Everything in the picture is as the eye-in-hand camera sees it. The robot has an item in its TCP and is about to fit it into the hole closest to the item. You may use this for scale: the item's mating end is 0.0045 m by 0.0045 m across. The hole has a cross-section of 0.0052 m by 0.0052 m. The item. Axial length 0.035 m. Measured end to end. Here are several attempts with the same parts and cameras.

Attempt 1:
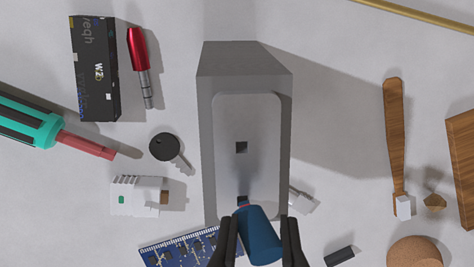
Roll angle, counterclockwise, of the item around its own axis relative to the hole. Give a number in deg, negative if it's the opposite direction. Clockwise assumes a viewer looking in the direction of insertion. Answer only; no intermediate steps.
7

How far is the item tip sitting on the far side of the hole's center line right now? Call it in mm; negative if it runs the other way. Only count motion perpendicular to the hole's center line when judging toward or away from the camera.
1
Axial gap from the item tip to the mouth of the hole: 0 mm

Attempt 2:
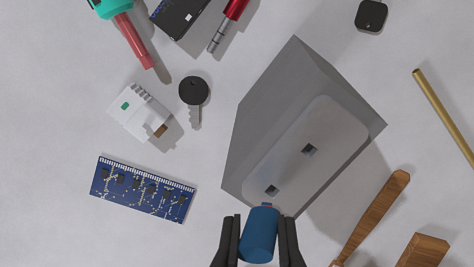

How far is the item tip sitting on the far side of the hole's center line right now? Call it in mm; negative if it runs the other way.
4
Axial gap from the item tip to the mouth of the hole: 5 mm

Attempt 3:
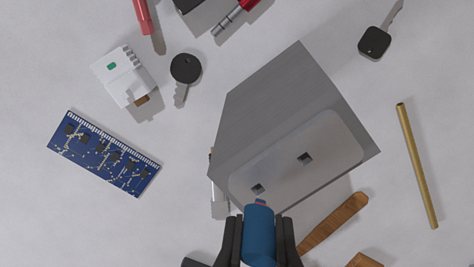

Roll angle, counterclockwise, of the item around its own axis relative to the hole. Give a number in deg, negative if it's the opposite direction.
36

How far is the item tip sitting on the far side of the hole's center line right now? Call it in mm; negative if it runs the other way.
2
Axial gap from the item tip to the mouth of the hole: 6 mm

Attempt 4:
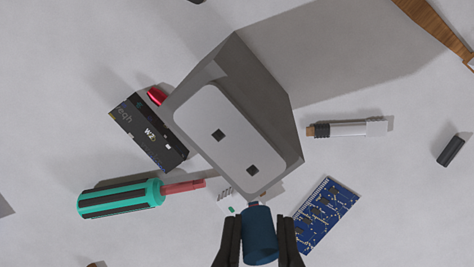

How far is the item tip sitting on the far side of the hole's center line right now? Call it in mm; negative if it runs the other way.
2
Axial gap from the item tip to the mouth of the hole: 26 mm

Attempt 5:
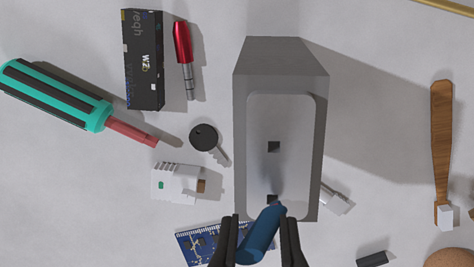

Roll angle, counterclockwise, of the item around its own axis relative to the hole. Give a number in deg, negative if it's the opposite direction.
30

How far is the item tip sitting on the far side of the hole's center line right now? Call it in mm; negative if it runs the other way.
1
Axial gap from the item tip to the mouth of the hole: 2 mm

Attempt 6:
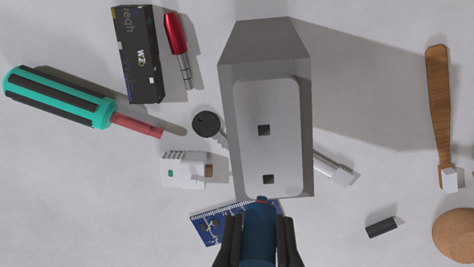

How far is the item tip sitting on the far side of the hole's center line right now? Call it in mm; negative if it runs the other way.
2
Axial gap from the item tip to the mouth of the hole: 11 mm

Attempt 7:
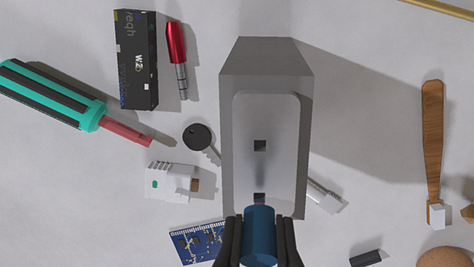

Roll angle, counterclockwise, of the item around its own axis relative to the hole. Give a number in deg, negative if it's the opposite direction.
0

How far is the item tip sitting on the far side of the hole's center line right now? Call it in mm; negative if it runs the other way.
0
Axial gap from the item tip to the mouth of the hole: 3 mm

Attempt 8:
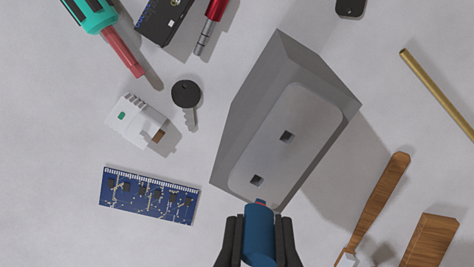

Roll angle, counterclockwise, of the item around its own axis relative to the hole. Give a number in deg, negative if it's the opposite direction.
10

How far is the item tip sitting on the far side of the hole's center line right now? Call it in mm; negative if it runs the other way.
4
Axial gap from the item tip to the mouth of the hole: 10 mm
